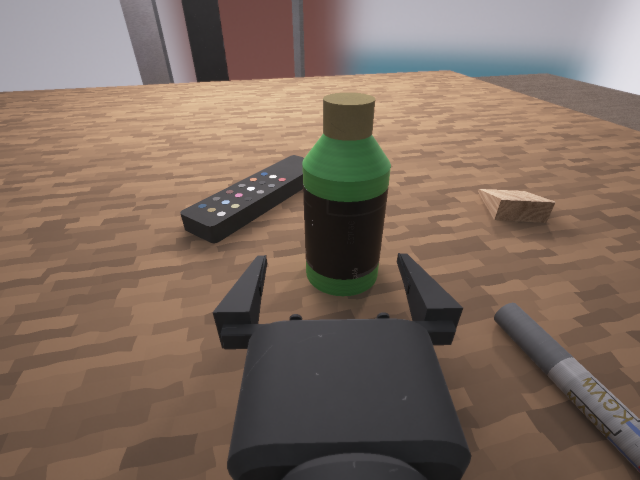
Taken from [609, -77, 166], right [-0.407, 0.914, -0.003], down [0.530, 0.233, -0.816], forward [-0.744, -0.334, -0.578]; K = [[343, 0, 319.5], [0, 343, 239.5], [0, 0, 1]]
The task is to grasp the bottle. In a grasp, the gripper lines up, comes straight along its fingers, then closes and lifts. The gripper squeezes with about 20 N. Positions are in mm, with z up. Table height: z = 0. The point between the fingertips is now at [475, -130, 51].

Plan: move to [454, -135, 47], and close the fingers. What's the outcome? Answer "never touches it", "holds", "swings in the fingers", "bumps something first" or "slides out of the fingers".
never touches it

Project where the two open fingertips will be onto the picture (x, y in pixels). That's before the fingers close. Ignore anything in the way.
[278, 242] and [395, 241]
